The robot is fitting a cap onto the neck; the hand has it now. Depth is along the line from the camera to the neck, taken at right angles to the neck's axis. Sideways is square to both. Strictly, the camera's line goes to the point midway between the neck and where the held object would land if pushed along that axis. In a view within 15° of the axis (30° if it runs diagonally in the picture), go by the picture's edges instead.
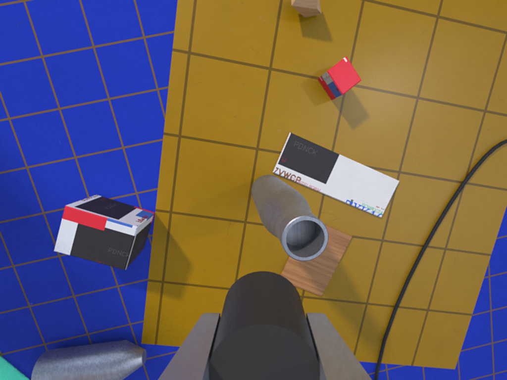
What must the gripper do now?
Tilt the cap's back end 5.1° to the right and 3.4° away from the viewer, pivoting on its leading end. Shift the cap 22 mm to the right and 7 mm toward the viewer. Then slide it straight on.
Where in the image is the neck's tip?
(305, 239)
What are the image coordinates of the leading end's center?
(262, 307)
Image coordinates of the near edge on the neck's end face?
(296, 217)
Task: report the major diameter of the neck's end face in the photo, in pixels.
48 px
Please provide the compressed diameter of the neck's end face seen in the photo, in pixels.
44 px
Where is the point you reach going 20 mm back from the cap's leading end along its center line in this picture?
(263, 358)
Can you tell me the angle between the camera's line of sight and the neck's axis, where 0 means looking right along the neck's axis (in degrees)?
25.5°
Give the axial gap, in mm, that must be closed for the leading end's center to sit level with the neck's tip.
18 mm
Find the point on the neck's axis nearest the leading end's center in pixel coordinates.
(321, 259)
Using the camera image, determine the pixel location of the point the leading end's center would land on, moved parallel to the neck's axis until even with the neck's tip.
(257, 277)
